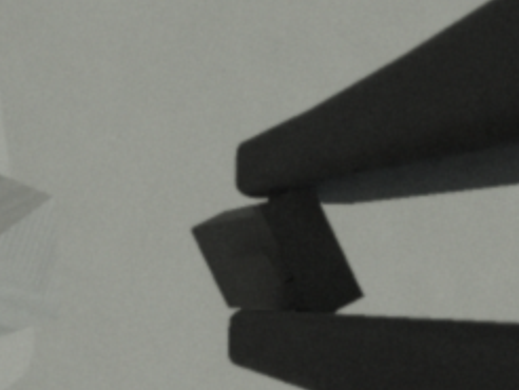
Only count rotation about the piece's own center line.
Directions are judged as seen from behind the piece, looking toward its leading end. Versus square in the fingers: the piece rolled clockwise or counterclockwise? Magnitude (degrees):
Counterclockwise, 29°

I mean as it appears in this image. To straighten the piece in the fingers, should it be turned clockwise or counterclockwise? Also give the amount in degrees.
Clockwise, 29°

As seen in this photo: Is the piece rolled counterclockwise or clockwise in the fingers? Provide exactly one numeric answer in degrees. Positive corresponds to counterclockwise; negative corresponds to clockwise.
29

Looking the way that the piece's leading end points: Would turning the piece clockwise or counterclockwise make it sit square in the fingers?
Clockwise
